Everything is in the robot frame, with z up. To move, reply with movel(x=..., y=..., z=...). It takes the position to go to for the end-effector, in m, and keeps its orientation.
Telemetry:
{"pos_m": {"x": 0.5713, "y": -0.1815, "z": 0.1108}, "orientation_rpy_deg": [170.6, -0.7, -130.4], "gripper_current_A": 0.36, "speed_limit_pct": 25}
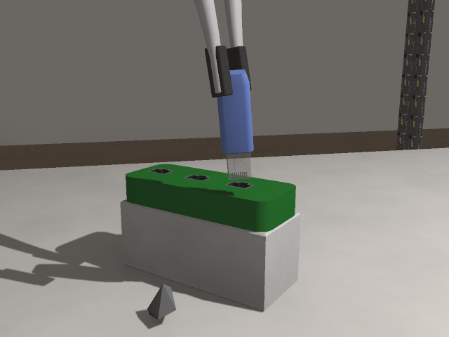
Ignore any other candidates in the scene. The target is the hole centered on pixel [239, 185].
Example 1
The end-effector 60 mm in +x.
movel(x=0.6313, y=-0.1815, z=0.1108)
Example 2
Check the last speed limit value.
25%
